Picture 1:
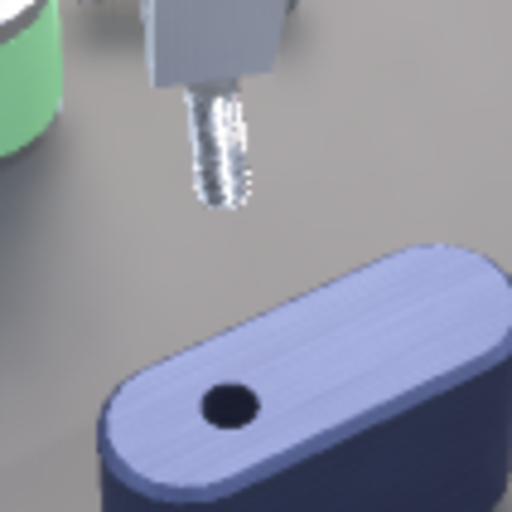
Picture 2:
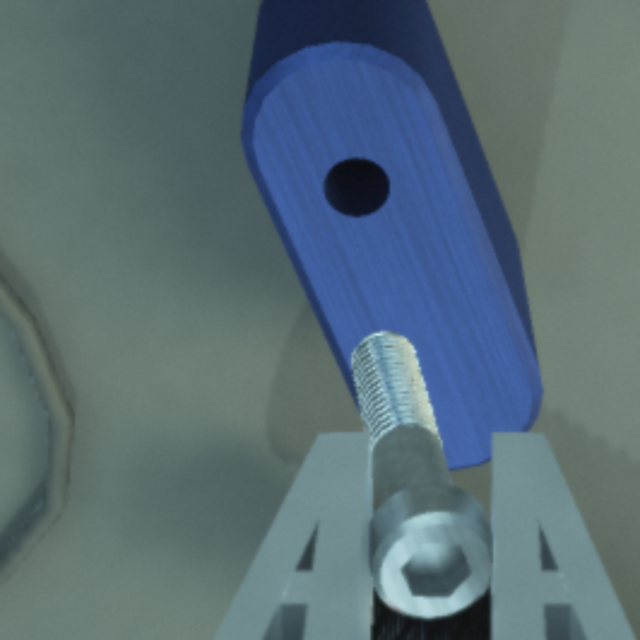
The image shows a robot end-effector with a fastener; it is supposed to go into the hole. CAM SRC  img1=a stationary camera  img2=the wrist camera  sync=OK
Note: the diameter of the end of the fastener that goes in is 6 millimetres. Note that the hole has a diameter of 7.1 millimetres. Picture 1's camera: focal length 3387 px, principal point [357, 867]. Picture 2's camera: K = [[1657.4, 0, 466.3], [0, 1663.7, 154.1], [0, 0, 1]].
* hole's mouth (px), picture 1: [229, 405]
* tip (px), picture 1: [223, 193]
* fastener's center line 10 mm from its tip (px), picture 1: [216, 121]
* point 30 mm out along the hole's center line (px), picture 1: [227, 230]
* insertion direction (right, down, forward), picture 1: [-0.02, 0.52, 0.85]
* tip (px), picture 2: [382, 358]
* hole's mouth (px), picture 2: [356, 187]
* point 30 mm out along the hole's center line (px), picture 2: [355, 339]
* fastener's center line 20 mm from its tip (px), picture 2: [415, 487]
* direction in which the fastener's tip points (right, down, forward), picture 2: [-0.17, -0.39, 0.90]
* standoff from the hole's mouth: 33.2 mm
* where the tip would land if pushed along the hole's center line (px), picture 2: [379, 187]
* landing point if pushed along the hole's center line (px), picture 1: [226, 389]
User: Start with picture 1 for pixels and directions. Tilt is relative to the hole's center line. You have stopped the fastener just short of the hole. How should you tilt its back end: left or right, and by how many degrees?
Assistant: Right, 4°
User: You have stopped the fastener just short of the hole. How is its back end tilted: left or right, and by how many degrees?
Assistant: Left, 4°
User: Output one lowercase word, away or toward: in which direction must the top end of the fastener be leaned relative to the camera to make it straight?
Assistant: toward
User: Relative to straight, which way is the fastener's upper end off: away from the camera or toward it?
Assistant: Its upper end is off away from the camera.
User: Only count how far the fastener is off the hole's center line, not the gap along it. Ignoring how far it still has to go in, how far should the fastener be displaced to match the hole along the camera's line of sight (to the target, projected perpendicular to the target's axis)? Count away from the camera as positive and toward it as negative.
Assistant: -2.4 mm
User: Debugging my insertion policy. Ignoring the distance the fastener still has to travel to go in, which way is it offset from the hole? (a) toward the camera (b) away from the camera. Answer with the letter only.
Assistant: b
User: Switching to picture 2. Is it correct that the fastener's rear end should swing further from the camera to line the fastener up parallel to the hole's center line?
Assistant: yes
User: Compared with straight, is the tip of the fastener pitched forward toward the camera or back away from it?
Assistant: The tip is pitched back away from the camera.
